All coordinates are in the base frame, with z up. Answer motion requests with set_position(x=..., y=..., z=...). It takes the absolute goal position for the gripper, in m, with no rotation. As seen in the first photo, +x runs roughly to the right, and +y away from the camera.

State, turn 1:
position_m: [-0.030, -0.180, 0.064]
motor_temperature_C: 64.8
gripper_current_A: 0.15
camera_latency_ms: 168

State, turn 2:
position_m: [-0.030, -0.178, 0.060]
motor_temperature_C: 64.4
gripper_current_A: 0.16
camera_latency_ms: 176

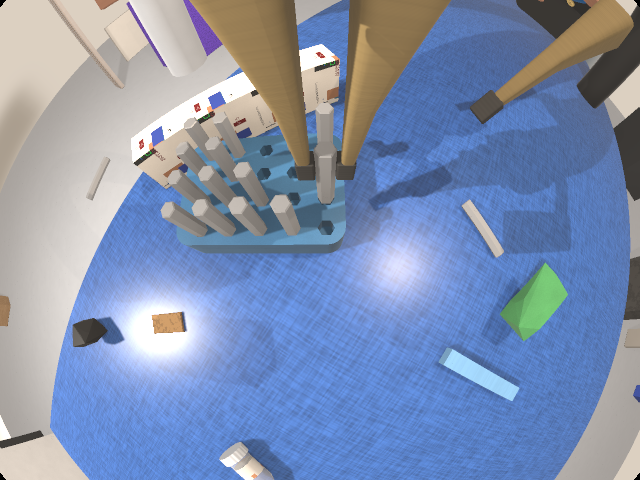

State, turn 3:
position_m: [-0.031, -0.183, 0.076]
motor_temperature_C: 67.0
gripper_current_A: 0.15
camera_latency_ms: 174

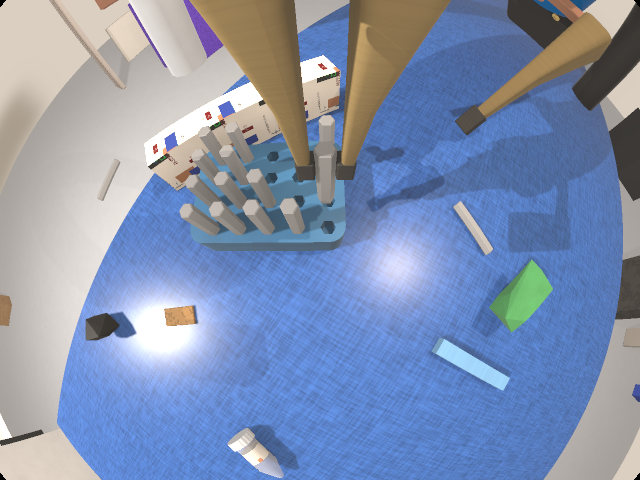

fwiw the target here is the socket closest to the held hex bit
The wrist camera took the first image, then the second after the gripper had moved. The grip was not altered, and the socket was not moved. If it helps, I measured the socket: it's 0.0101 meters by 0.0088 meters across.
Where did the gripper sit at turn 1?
[-0.030, -0.180, 0.064]
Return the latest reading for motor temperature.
67.0 C
